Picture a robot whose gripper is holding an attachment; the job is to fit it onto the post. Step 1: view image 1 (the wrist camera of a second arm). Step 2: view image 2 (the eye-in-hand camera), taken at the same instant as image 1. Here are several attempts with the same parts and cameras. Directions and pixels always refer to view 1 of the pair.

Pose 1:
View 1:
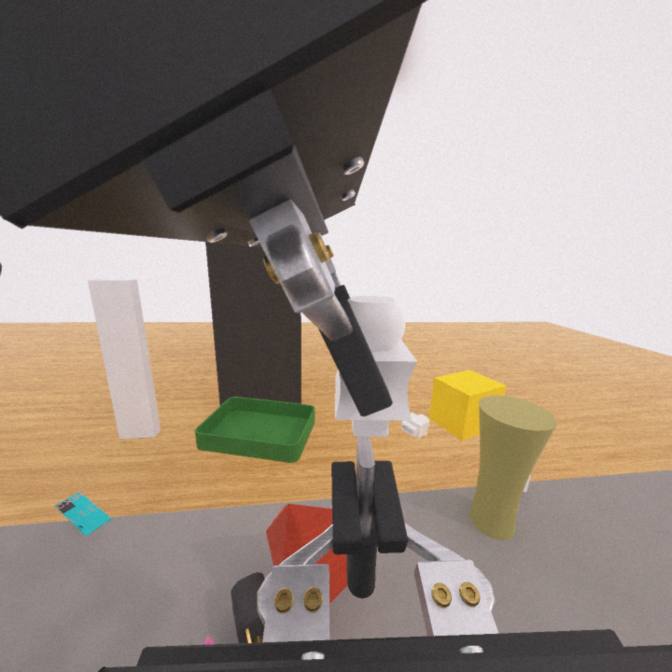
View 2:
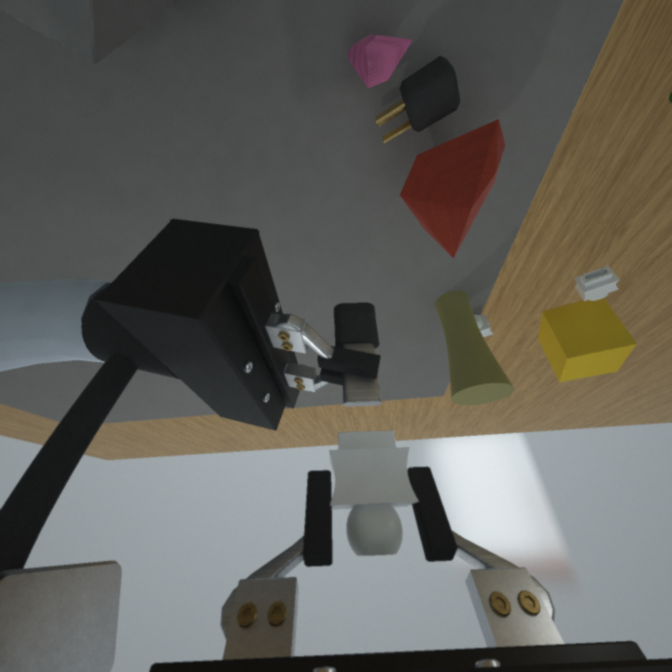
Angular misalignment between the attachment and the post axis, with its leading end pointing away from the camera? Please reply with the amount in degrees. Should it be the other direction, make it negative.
0
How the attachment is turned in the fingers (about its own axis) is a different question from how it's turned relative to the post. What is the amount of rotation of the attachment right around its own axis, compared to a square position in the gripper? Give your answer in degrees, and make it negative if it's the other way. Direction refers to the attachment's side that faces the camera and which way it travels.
0
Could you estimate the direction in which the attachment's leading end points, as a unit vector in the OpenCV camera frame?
[-0.01, 0.96, 0.27]

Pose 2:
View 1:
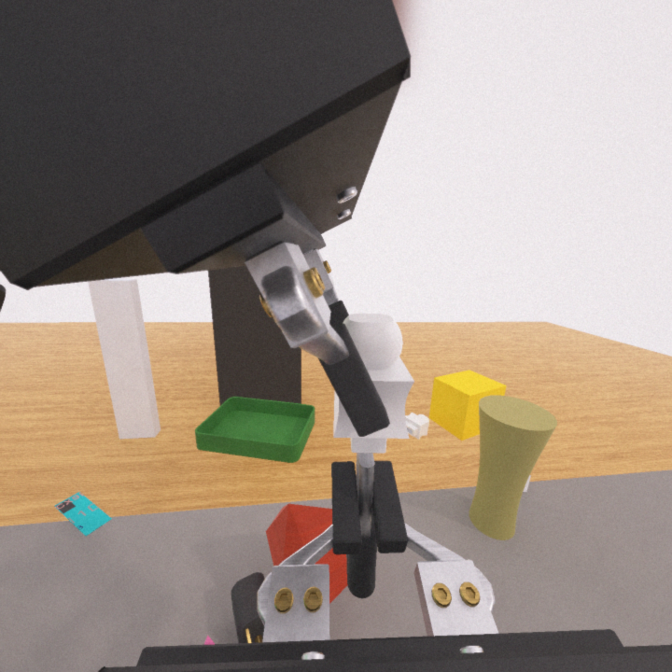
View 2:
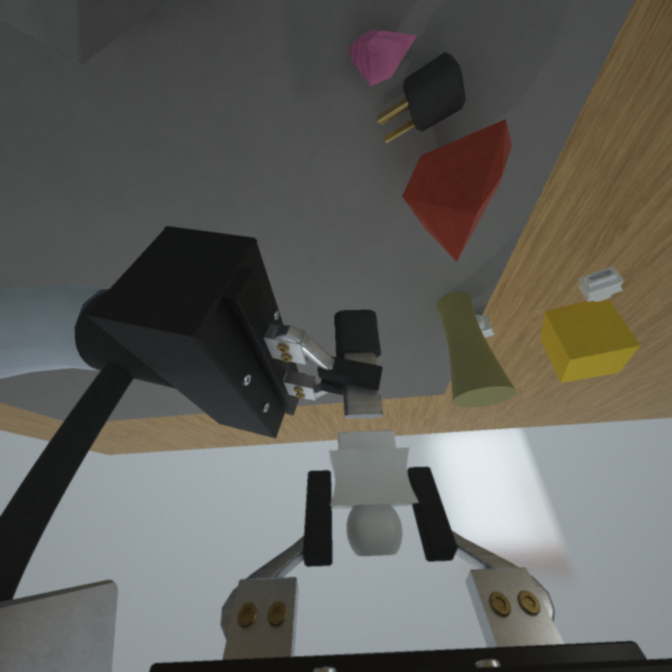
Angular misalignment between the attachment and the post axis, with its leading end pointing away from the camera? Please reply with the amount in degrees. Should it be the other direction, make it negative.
0
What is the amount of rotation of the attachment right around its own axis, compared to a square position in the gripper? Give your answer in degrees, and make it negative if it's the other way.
0
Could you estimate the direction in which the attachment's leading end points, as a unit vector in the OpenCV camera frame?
[-0.01, 0.96, 0.27]

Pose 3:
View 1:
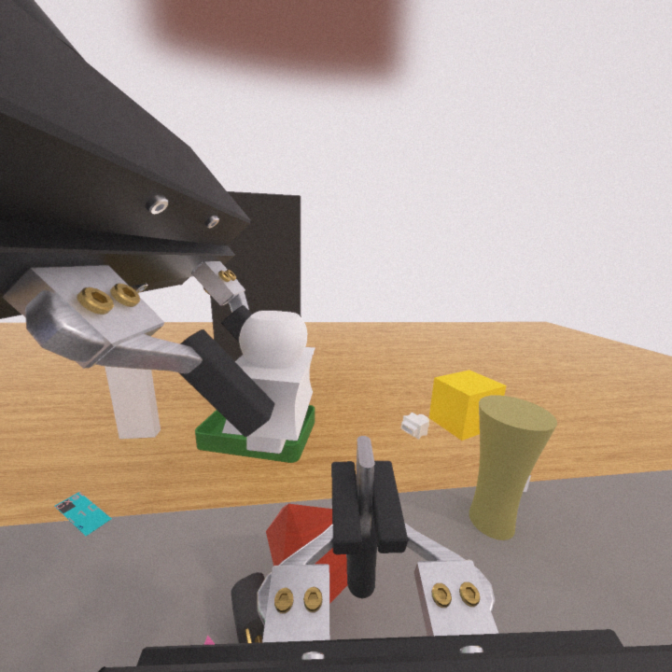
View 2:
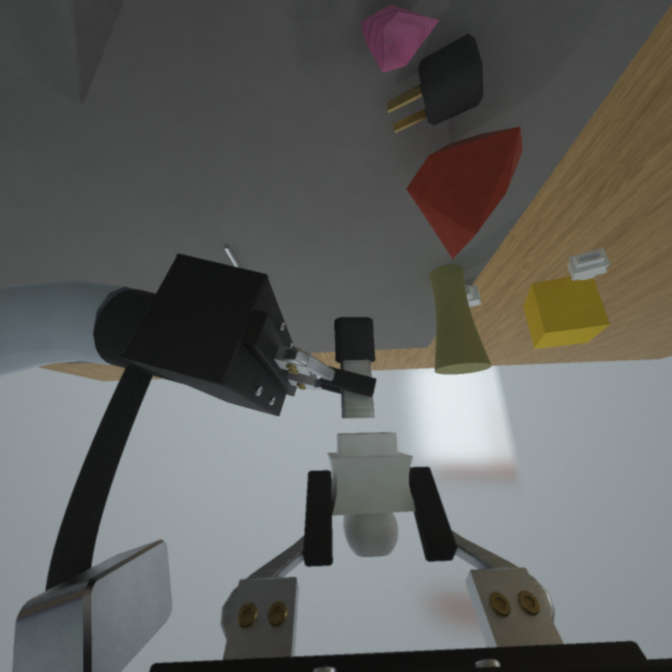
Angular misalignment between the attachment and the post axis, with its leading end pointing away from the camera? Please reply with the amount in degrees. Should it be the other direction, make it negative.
0
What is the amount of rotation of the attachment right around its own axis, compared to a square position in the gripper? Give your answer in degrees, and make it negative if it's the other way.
-6
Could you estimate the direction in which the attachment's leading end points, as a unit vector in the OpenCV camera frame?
[-0.07, 0.96, 0.27]
